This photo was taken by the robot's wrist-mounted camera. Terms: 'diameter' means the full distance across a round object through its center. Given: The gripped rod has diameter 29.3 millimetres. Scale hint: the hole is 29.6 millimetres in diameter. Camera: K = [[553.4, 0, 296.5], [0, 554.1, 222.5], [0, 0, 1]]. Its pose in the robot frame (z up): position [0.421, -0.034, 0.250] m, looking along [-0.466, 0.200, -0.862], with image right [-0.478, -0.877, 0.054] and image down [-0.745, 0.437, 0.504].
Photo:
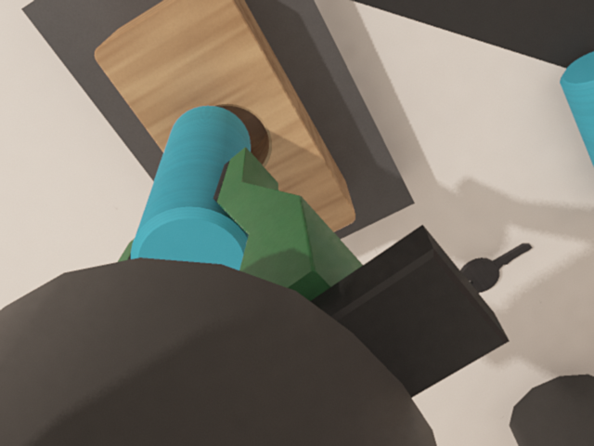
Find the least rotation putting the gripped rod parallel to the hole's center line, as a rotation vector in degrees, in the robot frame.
[-2, 0, 0]
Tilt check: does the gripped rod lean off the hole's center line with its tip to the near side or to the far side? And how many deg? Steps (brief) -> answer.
Tip at (210, 142)
50 mm back along its center line: (201, 204)
If it were straight, that would be at (196, 208)
The difference has a component of 4.1 px to the near side
At about 3.01 px/mm, that's 4.1 / 3.01 = 1.4 mm
Its rear end leans asin(1.4 / 50) = 2° that way, so its tip points to the far side
So: Far side, 2°
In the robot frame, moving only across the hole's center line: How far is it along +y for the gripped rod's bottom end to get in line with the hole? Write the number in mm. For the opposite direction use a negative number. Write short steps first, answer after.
Move right ≈ 7.0 mm, along [-0.66, -0.75, 0.00]
Move to the far side ≈ -0.2 mm, along [-0.75, 0.66, 0.00]
y: 7.0 × -0.75 + -0.2 × 0.66 = -5.4 mm
So: -5.4
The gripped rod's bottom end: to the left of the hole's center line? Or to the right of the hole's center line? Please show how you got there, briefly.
Tip at (210, 142), hole at (229, 145)
Gap along the axis ≈ 0.6 mm
Pushed straight in, it lands at (210, 142)
Its miss has a component of 19.1 px left
Scale that way ≈ 2.74 px/mm
Offset = 19.1 / 2.74 = 7.0 mm
So: Left
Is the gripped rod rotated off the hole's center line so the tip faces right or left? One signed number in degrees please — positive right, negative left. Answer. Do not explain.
-1
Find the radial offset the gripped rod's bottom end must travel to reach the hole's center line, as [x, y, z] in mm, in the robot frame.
[-4.5, -5.4, 0.0]
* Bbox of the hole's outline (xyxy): [189, 107, 268, 180]
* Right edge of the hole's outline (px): (268, 152)
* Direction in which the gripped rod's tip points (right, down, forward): [-0.08, -0.48, 0.87]
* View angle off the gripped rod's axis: 21°
